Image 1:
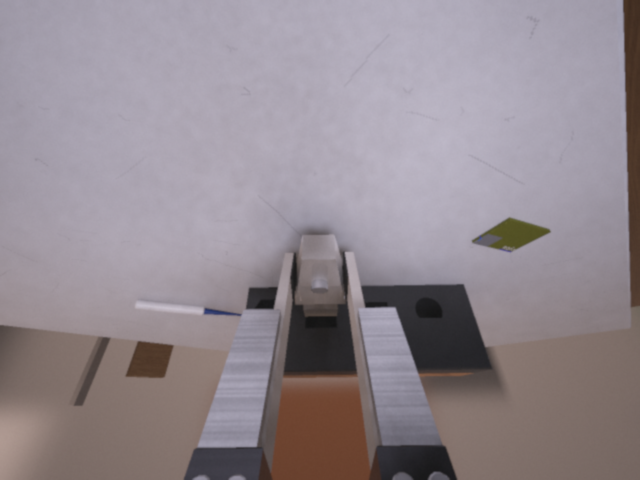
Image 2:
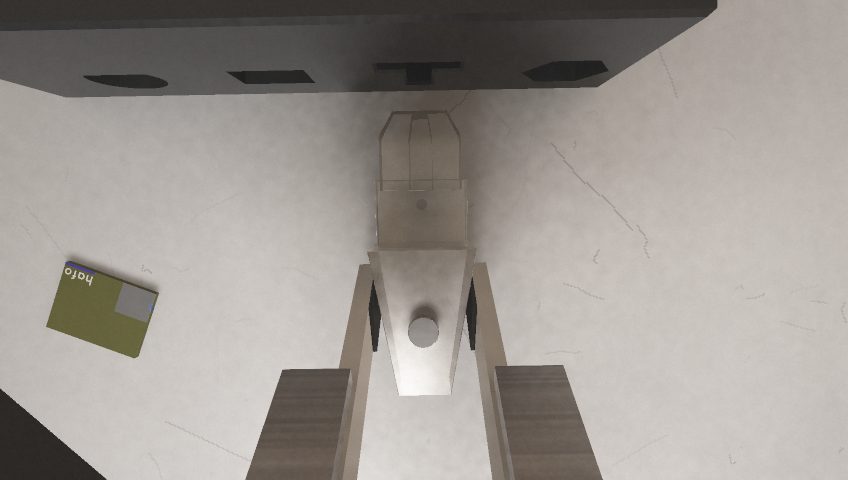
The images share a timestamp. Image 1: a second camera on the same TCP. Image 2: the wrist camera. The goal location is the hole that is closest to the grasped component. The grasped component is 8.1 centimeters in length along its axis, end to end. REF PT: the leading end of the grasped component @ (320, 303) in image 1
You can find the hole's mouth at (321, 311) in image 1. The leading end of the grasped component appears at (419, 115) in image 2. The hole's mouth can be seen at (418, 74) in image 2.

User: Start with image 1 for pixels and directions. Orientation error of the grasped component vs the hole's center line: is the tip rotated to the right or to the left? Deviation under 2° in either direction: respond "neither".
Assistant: neither

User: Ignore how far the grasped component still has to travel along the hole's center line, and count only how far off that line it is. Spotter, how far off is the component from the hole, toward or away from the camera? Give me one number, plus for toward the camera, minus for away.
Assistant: -2.8 mm

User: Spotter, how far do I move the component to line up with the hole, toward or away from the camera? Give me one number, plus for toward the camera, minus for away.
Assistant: +2.8 mm
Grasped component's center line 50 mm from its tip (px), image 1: (319, 275)
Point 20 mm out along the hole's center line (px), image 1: (320, 303)
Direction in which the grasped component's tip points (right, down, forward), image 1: [0.02, 0.54, 0.84]
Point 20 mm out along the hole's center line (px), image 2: (420, 146)
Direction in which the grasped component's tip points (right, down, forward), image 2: [-0.02, -1.00, -0.09]
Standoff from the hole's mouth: 10.9 mm
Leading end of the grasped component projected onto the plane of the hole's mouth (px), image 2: (418, 77)
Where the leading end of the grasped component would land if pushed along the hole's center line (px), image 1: (320, 308)
